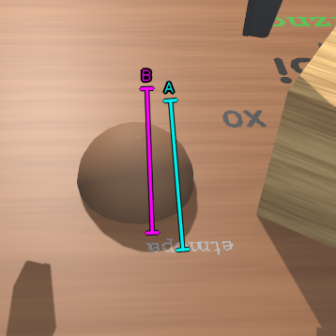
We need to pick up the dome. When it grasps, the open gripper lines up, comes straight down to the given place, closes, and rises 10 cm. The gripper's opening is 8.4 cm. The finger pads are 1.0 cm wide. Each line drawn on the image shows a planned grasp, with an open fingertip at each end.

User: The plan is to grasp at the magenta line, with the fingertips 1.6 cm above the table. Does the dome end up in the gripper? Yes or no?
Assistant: No
